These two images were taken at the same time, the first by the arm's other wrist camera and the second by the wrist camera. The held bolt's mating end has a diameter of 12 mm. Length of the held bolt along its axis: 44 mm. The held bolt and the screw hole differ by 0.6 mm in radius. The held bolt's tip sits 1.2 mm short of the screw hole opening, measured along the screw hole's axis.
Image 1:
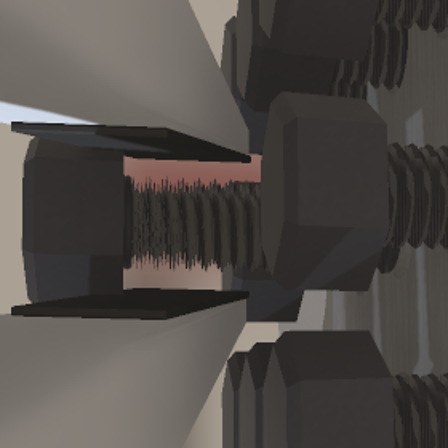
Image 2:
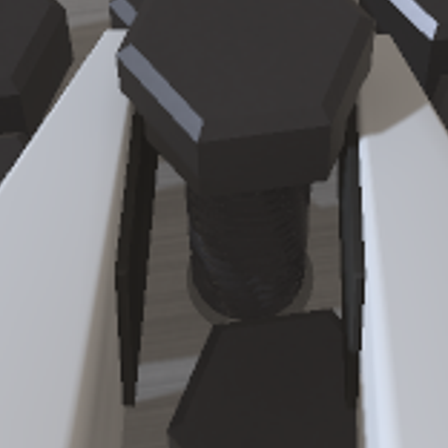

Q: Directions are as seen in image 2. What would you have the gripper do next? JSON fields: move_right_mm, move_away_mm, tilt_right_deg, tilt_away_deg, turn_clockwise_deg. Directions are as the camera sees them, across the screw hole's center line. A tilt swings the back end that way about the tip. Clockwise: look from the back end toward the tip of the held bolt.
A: {"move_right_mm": 0.1, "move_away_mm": 0.0, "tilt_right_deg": 0, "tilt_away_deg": 0, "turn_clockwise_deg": 0}
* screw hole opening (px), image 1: (399, 230)
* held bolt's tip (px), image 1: (390, 231)
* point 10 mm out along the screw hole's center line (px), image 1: (325, 228)
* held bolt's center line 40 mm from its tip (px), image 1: (64, 220)
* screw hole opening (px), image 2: (250, 277)
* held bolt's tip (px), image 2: (248, 271)
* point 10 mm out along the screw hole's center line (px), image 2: (249, 232)
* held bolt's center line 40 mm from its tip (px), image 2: (246, 55)
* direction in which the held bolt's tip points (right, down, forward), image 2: [-0.02, 0.51, 0.86]
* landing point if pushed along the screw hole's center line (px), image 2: (249, 276)
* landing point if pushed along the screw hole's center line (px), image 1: (399, 231)

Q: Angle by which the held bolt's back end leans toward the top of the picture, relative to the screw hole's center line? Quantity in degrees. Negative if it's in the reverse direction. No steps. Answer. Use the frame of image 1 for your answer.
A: 0.0

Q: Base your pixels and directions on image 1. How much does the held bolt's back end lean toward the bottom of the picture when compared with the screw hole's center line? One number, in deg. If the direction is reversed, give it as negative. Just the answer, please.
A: 0.0
